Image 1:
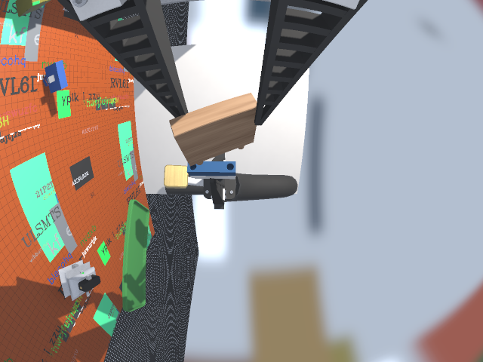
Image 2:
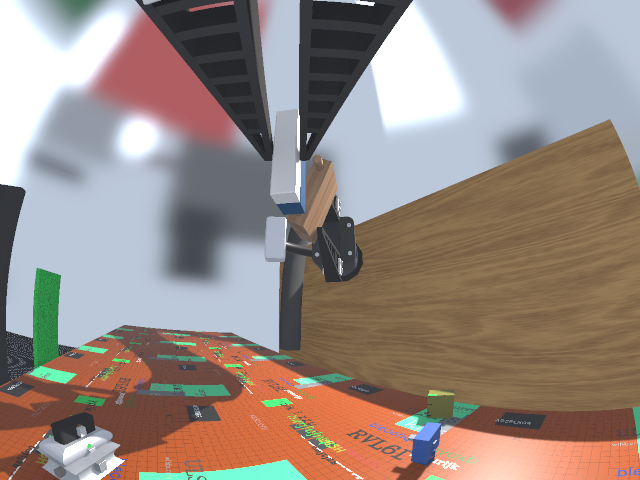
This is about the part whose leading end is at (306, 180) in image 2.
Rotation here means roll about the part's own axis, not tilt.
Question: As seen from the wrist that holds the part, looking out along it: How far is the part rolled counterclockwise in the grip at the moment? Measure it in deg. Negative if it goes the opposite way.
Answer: +23
